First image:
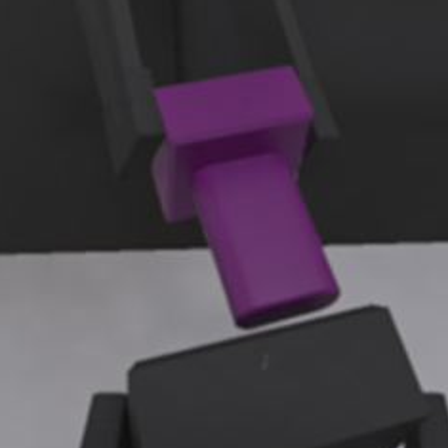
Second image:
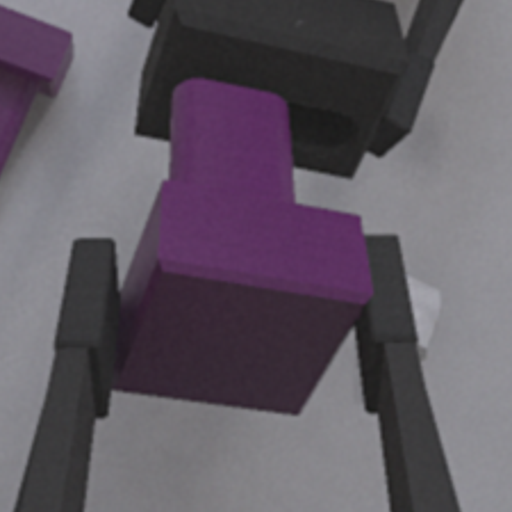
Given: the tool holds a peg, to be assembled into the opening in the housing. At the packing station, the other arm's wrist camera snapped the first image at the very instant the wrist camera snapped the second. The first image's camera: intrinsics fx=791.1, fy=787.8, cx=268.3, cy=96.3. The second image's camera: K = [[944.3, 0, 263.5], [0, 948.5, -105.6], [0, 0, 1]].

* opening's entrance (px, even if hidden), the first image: [209, 377]
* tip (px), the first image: [289, 310]
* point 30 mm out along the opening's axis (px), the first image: [172, 233]
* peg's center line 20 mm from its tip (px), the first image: [255, 220]
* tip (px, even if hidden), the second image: [230, 102]
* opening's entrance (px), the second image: [300, 127]
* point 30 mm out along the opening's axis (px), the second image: [312, 258]
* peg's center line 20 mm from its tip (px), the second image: [232, 192]
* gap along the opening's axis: 5.8 mm
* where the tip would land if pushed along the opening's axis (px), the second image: [230, 80]
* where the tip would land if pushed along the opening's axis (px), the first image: [299, 340]
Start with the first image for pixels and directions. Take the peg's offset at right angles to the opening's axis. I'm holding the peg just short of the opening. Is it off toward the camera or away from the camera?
It's off toward the camera.
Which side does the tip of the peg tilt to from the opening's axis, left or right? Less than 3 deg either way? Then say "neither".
neither
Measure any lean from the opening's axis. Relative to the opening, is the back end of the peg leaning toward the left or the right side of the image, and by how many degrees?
Toward the left side, 2 degrees
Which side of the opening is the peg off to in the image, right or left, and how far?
Right, 17.3 mm
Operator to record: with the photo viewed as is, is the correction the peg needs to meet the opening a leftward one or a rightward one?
Leftward
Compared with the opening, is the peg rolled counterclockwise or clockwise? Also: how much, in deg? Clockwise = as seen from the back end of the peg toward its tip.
0 deg
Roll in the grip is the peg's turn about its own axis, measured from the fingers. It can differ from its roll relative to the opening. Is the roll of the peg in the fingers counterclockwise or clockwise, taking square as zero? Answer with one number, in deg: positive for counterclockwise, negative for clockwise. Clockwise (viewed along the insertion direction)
-17
